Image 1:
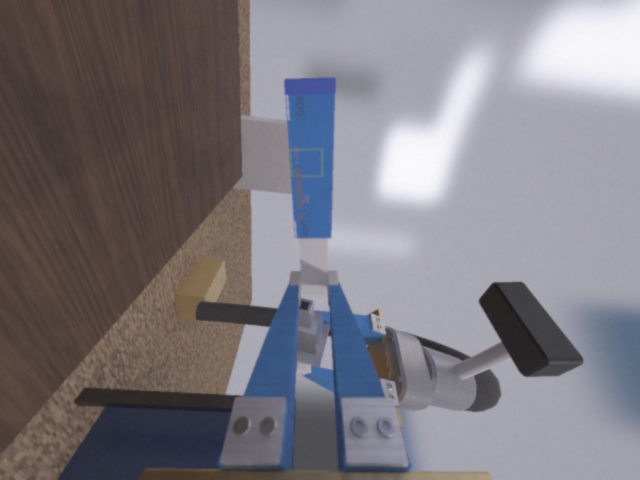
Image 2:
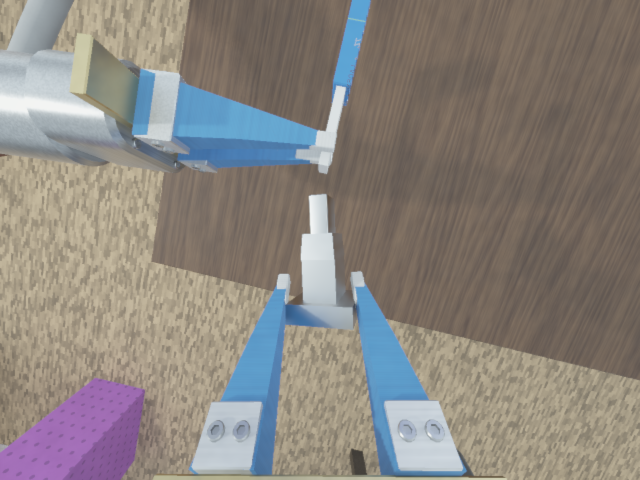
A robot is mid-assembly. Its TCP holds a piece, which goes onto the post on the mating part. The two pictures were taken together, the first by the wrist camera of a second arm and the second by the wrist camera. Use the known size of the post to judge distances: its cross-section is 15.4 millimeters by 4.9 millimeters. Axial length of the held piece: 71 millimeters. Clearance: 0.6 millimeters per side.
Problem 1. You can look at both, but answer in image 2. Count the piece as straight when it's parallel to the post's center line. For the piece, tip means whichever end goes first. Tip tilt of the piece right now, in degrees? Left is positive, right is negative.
+15.4°
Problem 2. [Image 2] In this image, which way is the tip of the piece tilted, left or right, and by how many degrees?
Left, 15.4 degrees
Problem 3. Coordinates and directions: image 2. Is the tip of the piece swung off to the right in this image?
No.
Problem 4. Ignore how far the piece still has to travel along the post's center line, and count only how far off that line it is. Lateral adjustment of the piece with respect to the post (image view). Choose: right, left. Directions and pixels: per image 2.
Left
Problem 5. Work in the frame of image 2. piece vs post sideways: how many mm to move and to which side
3.3 mm, left
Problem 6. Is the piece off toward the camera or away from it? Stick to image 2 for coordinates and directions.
away
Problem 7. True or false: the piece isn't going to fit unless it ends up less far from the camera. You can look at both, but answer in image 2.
True
